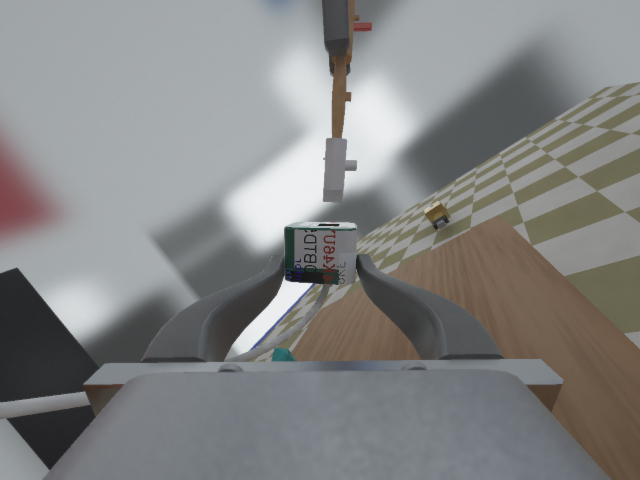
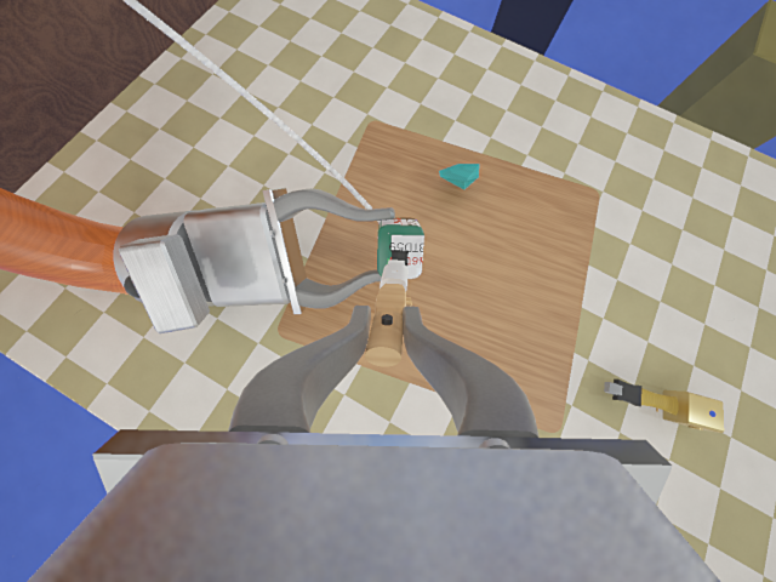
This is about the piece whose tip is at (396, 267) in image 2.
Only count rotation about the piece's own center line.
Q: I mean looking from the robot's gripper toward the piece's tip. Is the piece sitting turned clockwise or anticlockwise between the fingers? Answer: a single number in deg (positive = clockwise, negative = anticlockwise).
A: 0

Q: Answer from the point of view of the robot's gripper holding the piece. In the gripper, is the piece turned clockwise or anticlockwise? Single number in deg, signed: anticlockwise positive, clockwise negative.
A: 0

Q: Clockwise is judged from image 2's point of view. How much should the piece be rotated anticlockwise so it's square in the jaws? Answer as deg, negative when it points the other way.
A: 0

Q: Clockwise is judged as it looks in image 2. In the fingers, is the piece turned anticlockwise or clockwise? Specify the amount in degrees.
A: 0°
